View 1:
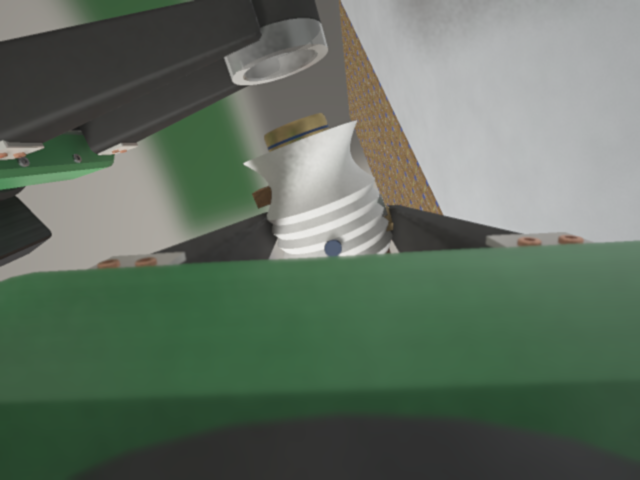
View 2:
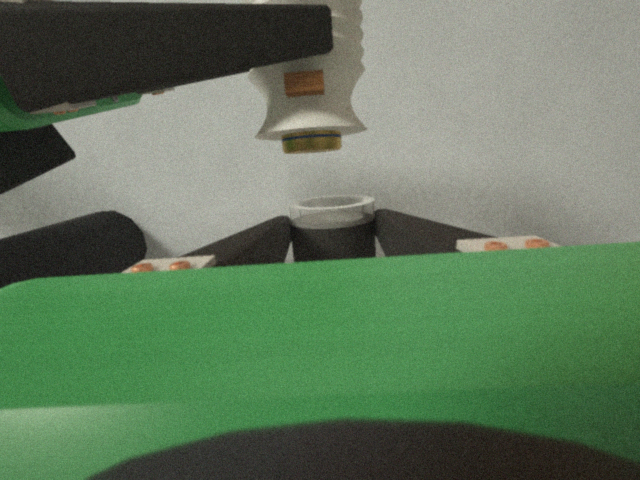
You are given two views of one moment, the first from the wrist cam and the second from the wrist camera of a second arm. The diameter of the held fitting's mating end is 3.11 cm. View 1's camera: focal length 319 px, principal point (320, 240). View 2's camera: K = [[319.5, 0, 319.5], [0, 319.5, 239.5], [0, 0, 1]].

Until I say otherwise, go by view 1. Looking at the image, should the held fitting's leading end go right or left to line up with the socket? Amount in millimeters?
2.5 mm right
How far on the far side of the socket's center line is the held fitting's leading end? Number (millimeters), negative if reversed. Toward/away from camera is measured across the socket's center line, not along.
-7.9
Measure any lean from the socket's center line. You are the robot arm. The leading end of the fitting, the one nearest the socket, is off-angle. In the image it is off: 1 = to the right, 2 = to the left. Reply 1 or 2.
2
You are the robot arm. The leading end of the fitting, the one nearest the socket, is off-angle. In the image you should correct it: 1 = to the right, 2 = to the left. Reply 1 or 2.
1
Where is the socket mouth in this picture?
(280, 66)
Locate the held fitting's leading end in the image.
(293, 124)
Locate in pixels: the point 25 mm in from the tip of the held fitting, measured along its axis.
(311, 174)
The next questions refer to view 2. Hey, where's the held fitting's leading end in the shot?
(312, 151)
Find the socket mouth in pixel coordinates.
(330, 201)
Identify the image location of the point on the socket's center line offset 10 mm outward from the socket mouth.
(329, 183)
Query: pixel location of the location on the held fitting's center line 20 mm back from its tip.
(309, 111)
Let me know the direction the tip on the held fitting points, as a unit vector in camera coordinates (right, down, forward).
[0.07, 0.97, 0.22]
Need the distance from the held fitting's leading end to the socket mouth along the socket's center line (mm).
27.2
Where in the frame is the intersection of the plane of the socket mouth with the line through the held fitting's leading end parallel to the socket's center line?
(316, 202)
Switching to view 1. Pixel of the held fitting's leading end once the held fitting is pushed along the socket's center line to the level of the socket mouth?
(274, 63)
